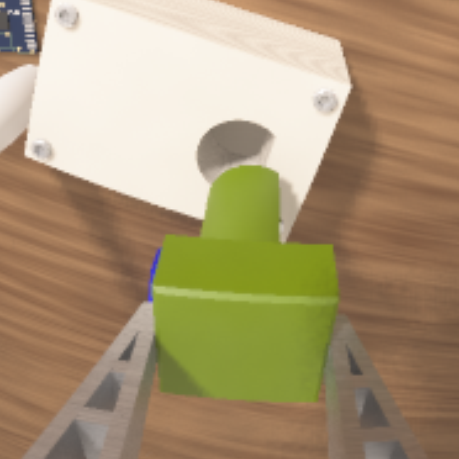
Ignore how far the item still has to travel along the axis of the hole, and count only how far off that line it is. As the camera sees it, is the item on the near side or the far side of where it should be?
the far side
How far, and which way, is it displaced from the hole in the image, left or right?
5 mm right
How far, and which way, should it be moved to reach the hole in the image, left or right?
5 mm left
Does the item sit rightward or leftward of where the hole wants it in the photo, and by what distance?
Rightward, 5 mm
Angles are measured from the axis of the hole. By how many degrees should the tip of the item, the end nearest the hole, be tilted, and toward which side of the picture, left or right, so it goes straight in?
2° to the right
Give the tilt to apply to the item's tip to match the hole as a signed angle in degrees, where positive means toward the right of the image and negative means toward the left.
+2°
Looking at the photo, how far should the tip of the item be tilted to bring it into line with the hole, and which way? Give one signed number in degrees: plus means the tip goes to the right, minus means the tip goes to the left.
2°
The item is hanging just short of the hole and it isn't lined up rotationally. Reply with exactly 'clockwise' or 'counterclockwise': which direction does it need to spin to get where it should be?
clockwise
